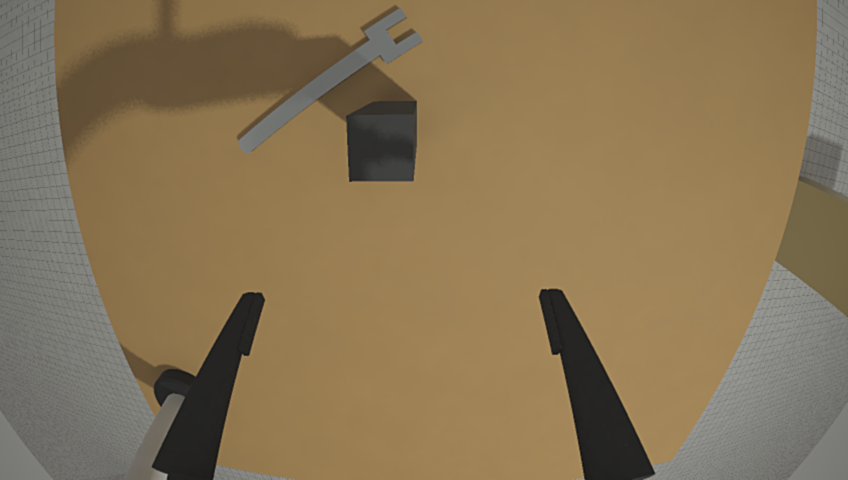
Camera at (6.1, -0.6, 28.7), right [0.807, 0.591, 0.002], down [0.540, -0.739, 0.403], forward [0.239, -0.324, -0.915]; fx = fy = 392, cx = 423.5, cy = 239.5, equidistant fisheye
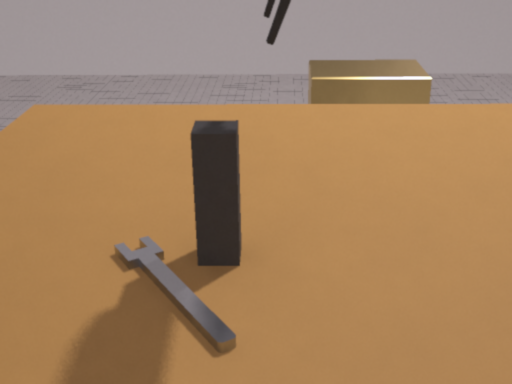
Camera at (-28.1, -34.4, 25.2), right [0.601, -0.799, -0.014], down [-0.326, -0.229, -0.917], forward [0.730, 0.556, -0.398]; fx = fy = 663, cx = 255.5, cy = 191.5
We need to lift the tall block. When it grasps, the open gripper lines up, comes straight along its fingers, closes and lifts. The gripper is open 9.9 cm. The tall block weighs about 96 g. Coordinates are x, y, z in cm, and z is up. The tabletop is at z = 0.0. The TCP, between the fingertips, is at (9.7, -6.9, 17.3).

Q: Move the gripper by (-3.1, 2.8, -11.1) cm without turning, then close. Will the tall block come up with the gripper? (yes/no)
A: yes
